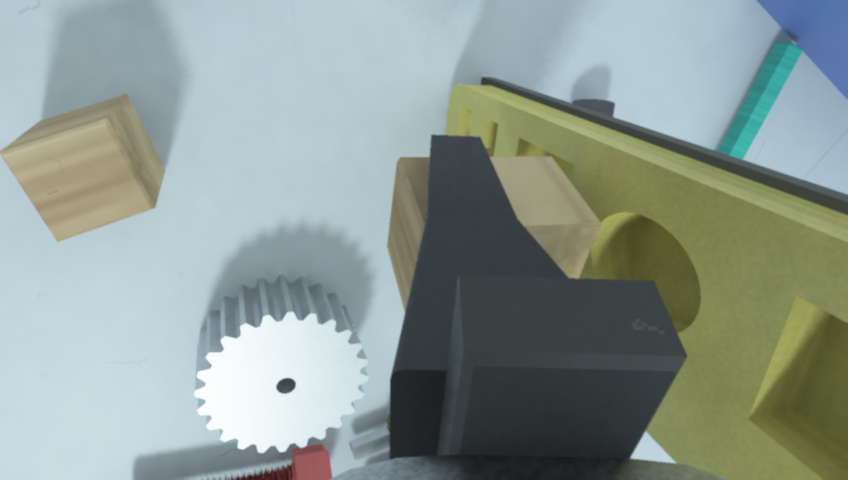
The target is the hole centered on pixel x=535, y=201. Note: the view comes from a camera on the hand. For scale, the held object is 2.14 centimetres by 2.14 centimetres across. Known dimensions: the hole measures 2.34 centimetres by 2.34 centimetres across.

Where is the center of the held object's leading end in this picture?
[561, 232]
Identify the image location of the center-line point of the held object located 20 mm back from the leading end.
[463, 236]
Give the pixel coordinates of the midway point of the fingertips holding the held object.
[448, 207]
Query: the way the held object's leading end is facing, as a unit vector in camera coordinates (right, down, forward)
[0.97, -0.04, 0.26]
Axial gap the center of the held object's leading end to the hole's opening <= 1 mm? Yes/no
no
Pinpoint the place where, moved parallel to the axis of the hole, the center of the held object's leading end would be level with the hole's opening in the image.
[578, 232]
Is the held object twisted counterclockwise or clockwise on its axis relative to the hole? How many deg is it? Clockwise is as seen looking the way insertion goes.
16° clockwise
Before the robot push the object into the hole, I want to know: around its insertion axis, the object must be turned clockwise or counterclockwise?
Counterclockwise
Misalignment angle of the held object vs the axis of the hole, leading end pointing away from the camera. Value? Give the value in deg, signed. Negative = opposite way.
-5
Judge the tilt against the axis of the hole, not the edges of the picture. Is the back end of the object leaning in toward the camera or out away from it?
away
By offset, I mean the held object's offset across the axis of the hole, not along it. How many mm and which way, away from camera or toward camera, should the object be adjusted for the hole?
16.1 mm away from the camera.
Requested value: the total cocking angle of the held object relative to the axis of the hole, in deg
5
